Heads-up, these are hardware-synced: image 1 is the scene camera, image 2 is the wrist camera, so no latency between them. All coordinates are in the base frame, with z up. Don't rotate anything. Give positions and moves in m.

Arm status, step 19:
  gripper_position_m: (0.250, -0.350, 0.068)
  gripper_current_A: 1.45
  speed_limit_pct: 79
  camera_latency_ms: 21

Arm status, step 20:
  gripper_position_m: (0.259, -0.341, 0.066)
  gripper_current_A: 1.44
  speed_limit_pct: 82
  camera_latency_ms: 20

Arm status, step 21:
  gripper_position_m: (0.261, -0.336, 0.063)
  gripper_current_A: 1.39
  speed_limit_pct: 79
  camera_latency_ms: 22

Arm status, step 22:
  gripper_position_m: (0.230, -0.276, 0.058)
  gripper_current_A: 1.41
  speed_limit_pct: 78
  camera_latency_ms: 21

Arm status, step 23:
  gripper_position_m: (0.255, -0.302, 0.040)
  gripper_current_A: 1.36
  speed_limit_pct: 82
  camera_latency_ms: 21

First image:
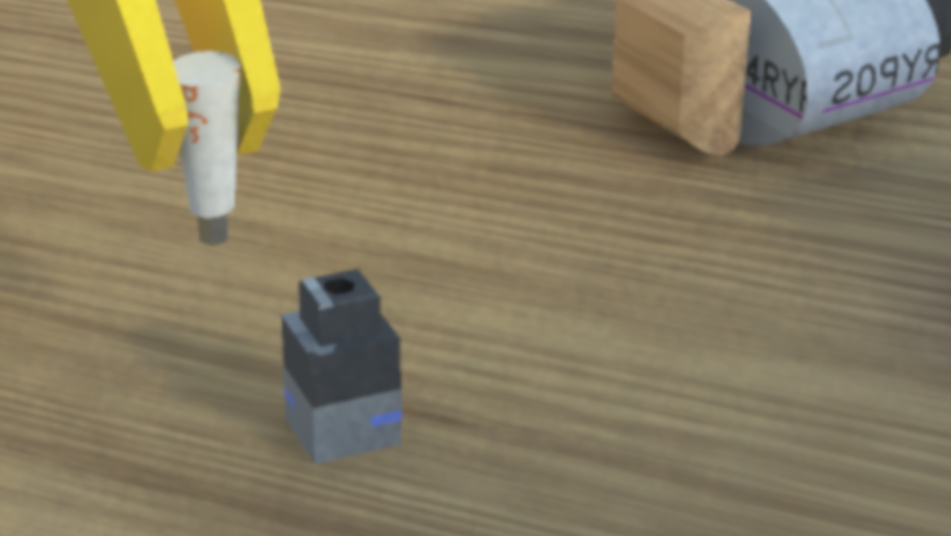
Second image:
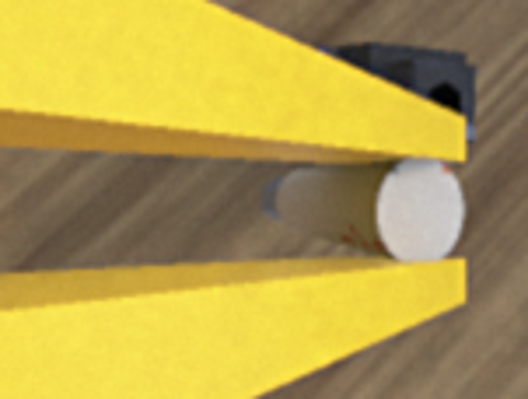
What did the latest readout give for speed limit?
82%
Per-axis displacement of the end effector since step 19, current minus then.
(0.005, 0.048, -0.028)
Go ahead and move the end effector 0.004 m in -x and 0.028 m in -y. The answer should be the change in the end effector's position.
(-0.004, -0.028, 0.000)
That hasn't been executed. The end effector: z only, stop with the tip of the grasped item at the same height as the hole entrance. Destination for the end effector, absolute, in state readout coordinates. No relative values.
(0.255, -0.302, 0.040)
